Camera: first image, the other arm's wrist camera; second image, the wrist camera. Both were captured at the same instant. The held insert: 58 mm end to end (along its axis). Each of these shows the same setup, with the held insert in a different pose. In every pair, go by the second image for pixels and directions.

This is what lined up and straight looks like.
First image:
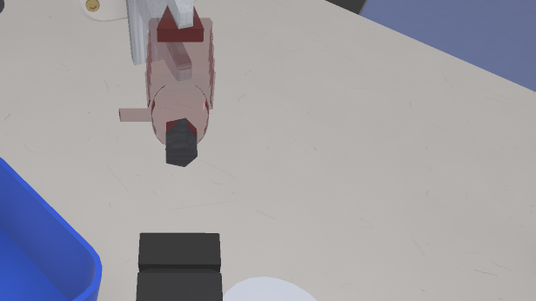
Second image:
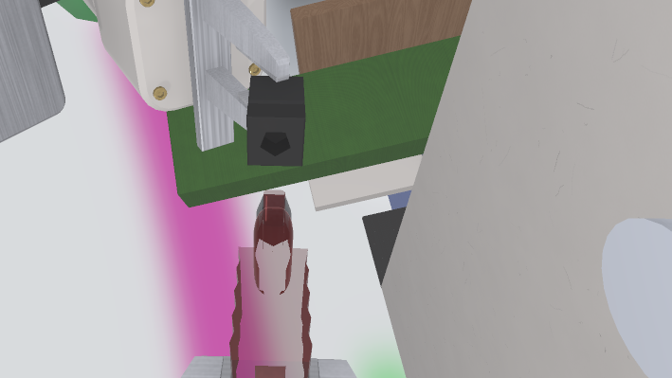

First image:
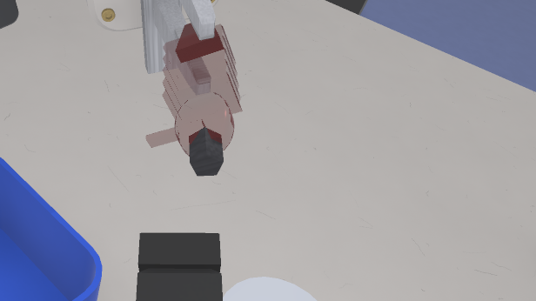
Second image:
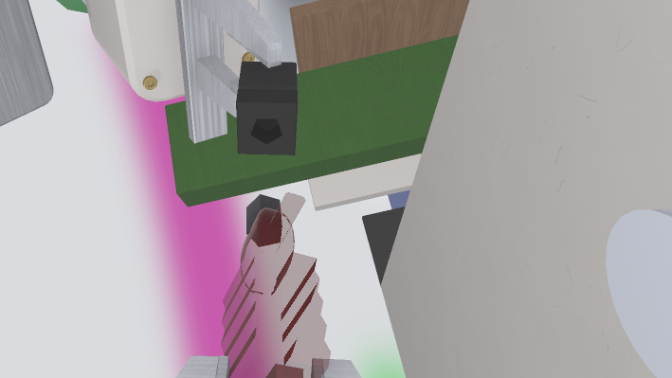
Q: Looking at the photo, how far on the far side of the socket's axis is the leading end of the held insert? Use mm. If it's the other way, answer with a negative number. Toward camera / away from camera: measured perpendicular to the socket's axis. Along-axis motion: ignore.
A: 6.2
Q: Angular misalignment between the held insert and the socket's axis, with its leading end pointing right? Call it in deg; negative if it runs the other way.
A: -3
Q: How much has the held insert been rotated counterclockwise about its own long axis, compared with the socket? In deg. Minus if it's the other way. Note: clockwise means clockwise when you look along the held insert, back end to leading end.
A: -21

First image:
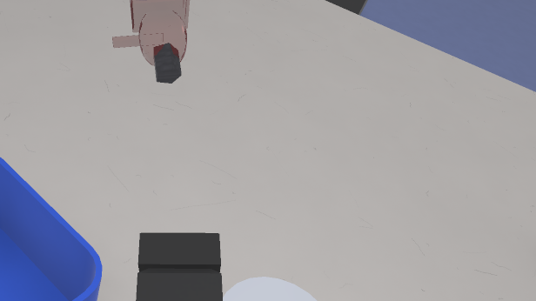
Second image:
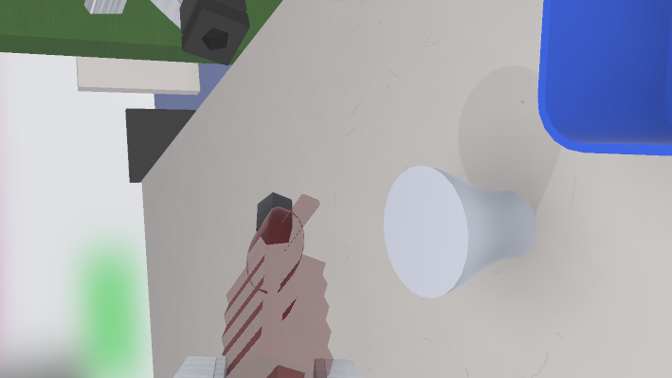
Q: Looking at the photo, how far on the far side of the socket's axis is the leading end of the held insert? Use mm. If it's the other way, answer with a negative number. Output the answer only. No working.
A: 1.3
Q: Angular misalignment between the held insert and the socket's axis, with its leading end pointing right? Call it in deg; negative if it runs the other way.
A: 8
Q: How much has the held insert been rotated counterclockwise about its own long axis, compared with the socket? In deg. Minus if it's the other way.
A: 1

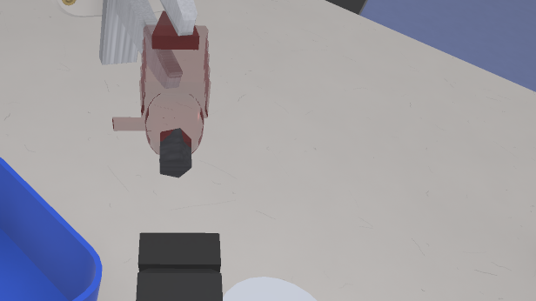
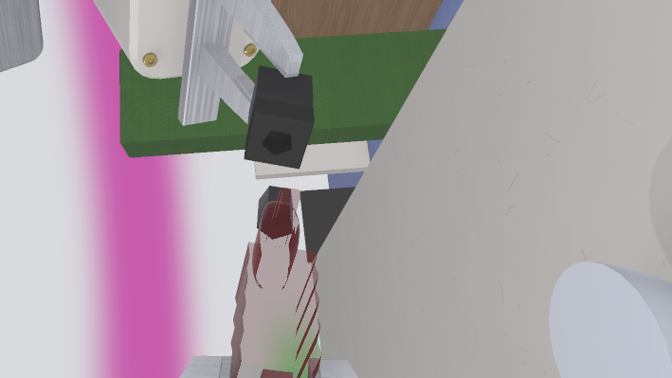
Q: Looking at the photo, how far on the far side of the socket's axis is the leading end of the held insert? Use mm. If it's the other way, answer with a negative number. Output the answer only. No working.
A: -1.3
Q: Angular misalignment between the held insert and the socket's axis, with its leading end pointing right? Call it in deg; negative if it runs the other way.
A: 0
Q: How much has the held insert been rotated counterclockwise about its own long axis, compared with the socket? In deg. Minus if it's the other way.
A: 1

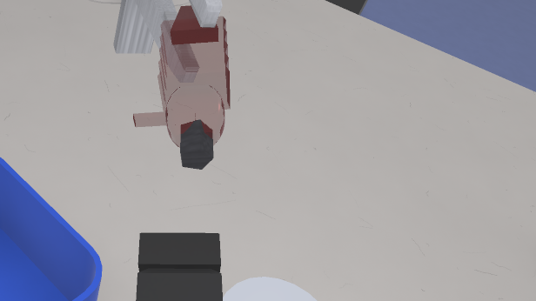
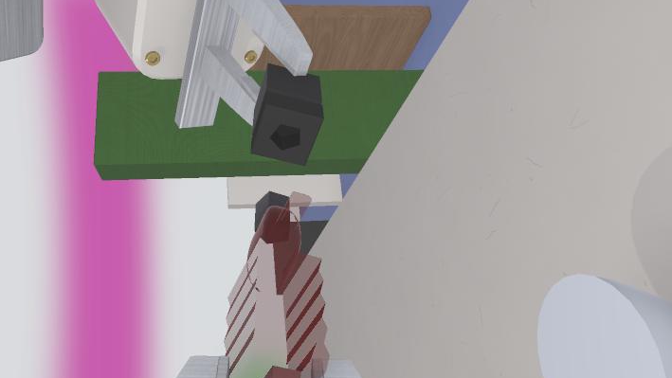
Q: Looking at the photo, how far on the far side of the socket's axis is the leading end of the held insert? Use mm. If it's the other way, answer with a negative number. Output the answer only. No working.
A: 3.0
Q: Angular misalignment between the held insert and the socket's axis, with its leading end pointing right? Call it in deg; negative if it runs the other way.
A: 0
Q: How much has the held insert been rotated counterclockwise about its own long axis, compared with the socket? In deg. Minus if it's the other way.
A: -5

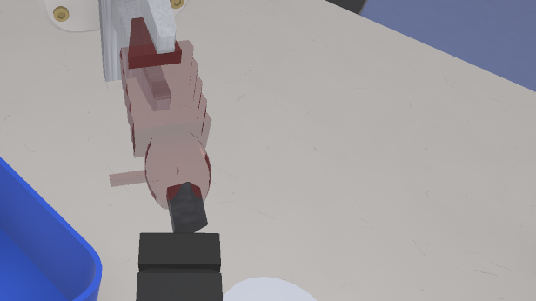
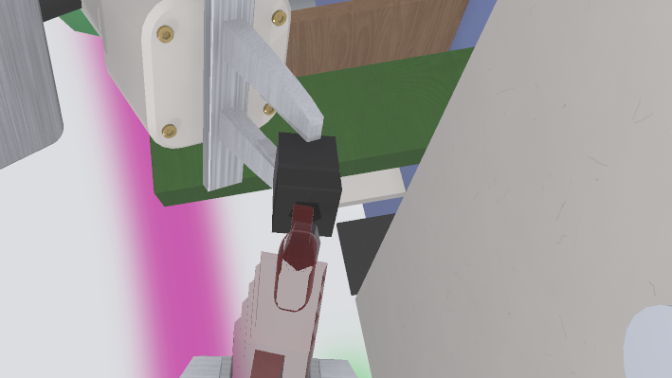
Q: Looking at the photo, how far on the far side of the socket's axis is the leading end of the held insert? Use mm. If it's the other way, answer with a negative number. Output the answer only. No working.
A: 2.0
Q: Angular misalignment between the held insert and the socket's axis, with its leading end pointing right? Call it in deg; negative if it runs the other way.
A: 9
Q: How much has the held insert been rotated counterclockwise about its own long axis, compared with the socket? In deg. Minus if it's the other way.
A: 2
